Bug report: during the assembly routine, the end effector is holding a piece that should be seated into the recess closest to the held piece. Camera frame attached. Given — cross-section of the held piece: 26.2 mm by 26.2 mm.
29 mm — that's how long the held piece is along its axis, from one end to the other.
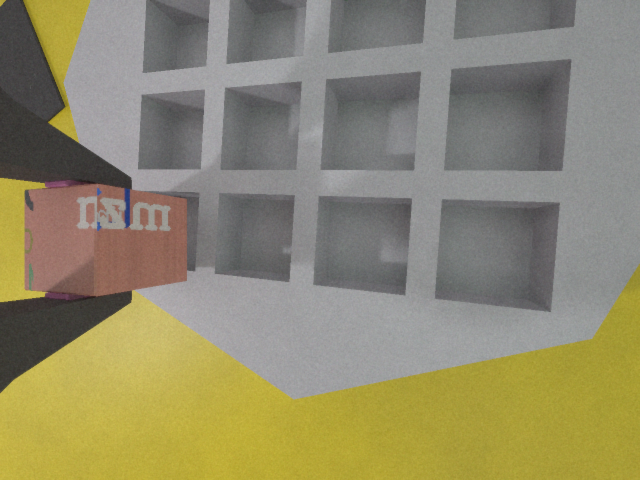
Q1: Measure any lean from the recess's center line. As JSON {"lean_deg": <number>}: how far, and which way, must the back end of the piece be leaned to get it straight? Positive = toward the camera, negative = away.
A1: {"lean_deg": 3}
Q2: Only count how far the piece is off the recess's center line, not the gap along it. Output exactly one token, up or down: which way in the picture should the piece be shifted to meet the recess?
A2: up
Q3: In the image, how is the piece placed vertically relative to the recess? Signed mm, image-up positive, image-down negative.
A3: -3.6 mm
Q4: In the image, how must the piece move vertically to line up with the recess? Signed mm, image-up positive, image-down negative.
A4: +3.6 mm
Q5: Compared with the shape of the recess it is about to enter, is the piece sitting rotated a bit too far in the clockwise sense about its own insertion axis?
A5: No
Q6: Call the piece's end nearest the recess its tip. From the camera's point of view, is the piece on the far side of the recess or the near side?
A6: The near side
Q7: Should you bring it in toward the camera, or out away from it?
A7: Out away from it
